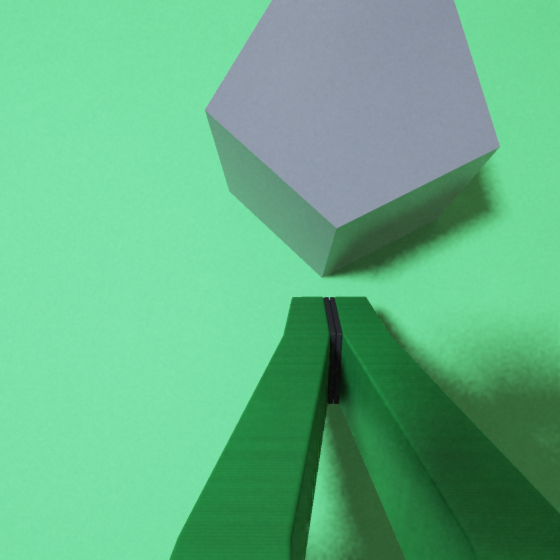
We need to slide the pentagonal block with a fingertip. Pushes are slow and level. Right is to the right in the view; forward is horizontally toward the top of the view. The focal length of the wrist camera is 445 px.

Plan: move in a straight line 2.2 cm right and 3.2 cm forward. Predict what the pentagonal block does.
It slides, and turns counterclockwise by about 25° (seen from above).

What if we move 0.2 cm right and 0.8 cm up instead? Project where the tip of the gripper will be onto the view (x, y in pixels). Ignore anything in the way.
(340, 325)

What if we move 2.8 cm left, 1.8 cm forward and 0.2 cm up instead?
(220, 258)
